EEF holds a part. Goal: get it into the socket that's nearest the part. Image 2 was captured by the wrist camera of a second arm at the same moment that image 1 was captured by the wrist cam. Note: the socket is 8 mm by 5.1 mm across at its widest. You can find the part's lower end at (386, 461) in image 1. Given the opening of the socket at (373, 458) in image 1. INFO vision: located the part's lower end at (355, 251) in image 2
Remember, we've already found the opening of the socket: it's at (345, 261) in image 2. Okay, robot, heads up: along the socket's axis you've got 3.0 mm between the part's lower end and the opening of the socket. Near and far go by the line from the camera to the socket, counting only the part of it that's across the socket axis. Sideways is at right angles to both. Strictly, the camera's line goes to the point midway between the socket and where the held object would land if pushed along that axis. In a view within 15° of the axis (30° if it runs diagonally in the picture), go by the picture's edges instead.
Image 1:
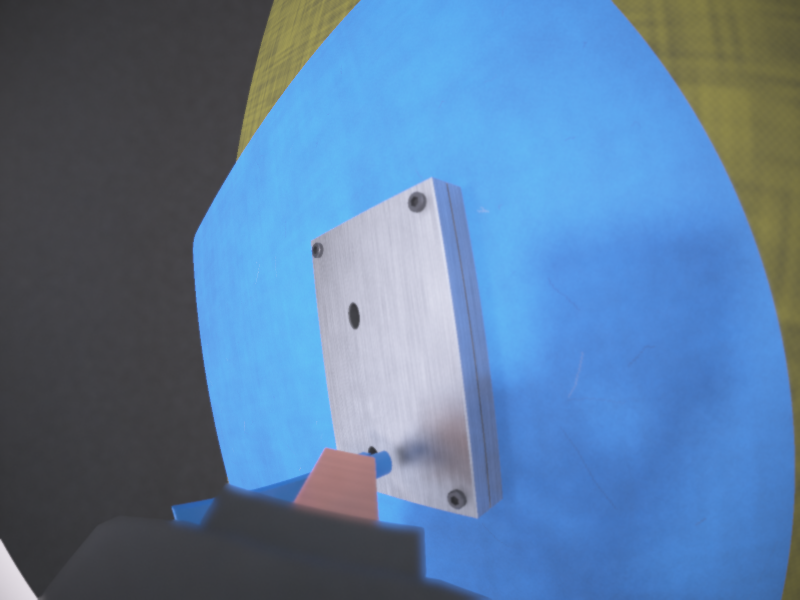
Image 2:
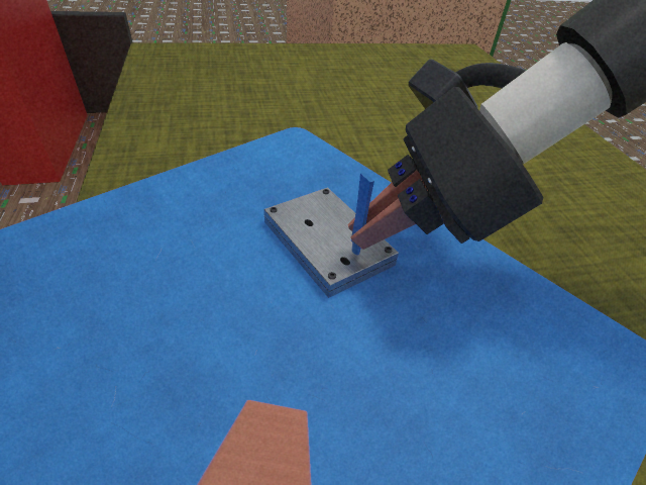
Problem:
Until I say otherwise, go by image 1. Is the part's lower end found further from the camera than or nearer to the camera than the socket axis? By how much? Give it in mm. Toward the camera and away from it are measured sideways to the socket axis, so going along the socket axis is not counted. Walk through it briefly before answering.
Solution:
Image 1: tip at (386, 461), socket at (373, 458)
Image 2: tip at (355, 251), socket at (345, 261)
Let g be the gap along the axis, d the offset away from image 1's camera, and s the offset downward in image 1
s ≈ 2.5 mm
In image 1 it looks -3.2 mm out along the axis: 0.81 g + 0.59 d - 0.01 s = -3.2
In image 2 it looks 7.5 mm out along the axis: 0.71 g - 0.64 d - 0.31 s = 7.5
Solving: g = 3.0 mm, d = -9.6 mm
Answer: nearer, 9.6 mm
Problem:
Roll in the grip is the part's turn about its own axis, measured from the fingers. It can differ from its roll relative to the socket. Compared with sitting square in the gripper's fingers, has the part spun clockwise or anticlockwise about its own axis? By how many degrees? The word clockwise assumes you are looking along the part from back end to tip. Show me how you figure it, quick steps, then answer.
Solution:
Across its tip, its midline runs from (385, 450) to (388, 473)
Square in the fingers, that would run from (389, 452) to (384, 471)
So it's rolled about 25° anticlockwise
Answer: anticlockwise, 25 degrees
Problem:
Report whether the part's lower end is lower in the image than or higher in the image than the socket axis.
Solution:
lower
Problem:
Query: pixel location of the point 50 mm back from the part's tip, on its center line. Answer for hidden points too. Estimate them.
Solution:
(227, 516)
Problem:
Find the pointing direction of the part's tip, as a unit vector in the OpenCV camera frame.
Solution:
[0.71, -0.02, 0.71]
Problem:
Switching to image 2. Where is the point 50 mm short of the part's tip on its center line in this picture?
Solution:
(364, 193)
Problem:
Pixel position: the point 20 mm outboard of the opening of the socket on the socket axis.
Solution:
(348, 239)
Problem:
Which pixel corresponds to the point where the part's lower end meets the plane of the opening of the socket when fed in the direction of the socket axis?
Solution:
(355, 254)
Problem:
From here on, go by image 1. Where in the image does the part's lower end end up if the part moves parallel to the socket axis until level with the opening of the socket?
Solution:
(394, 458)
